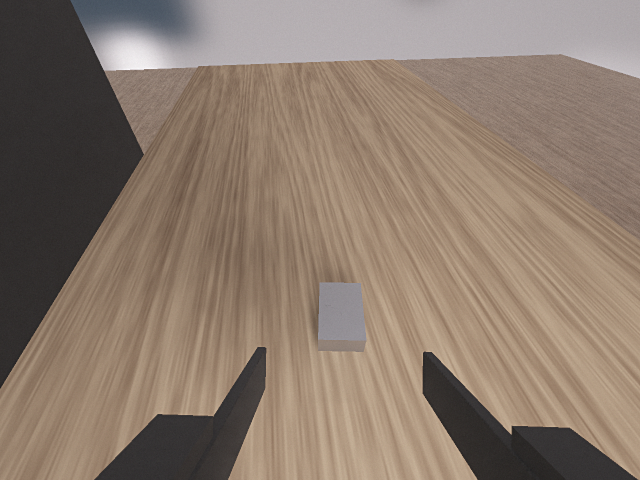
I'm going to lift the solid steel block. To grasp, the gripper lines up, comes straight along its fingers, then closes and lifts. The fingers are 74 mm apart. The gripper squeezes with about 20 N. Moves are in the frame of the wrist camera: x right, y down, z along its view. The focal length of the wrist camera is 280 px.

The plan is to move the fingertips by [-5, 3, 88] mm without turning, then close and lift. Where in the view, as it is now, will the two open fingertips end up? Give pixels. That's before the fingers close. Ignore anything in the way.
[280, 320] and [374, 322]

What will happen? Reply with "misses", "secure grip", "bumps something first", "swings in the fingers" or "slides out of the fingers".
secure grip
